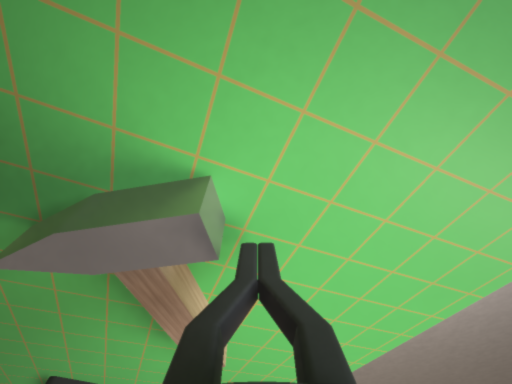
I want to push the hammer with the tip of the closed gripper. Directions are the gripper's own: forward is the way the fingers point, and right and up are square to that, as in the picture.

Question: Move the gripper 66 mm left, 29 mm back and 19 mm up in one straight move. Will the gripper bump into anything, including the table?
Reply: Yes.

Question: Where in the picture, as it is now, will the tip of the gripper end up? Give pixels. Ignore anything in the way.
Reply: (107, 280)

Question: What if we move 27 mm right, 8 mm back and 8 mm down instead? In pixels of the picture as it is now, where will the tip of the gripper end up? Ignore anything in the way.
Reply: (303, 274)

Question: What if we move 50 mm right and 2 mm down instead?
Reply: (340, 256)

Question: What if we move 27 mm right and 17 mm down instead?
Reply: (300, 272)
